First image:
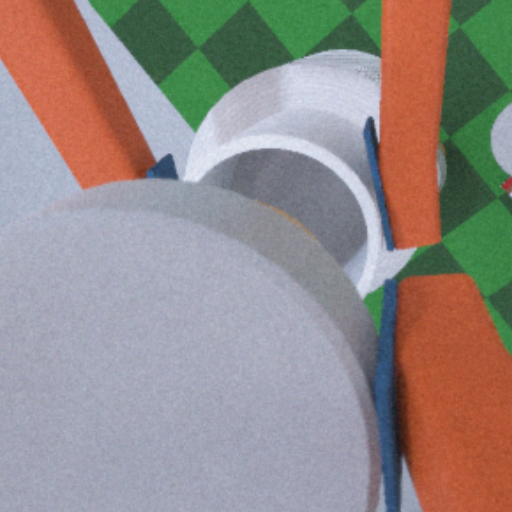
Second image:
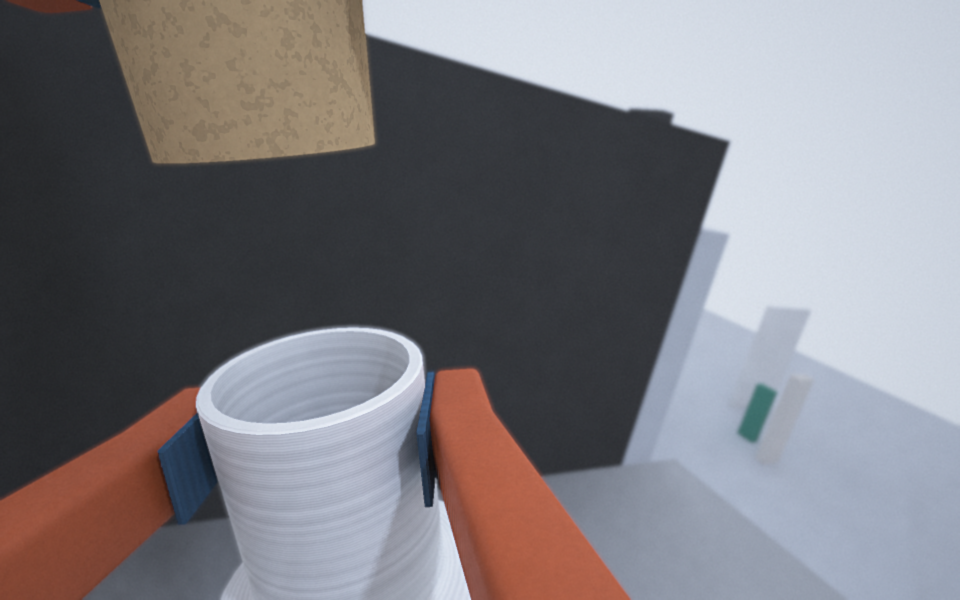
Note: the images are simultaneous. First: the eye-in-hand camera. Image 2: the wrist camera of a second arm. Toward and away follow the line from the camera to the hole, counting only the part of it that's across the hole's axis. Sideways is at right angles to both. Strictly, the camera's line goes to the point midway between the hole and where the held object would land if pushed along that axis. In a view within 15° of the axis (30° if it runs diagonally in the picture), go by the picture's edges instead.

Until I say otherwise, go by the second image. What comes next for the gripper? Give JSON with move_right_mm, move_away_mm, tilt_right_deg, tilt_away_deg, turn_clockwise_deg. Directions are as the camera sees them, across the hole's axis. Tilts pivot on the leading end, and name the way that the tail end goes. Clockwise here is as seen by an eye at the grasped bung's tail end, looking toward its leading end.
{"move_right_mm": 0.1, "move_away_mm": 0.1, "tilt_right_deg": 0, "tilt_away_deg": 0, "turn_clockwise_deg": 0}

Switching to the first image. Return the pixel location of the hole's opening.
(273,242)

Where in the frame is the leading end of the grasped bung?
(227,307)

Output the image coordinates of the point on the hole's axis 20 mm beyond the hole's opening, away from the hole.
(251,273)

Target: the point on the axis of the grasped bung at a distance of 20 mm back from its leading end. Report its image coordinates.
(190,362)

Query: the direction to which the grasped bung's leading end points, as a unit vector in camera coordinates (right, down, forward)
[-0.02, -0.18, 0.98]

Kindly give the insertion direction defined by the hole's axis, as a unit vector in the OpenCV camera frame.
[-0.02, -0.19, 0.98]

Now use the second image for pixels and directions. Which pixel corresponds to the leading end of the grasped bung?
(270,151)

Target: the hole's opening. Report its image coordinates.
(314,369)

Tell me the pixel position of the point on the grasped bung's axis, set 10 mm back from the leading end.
(256,78)

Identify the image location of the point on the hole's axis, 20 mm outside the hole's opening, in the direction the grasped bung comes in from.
(292,259)

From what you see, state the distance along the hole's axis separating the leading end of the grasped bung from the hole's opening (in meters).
0.0368

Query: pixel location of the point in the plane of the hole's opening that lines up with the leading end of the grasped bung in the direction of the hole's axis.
(314,369)

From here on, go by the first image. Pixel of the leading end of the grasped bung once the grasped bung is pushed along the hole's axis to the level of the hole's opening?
(273,241)

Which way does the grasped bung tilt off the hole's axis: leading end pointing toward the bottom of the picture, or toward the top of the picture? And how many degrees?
0.0 degrees
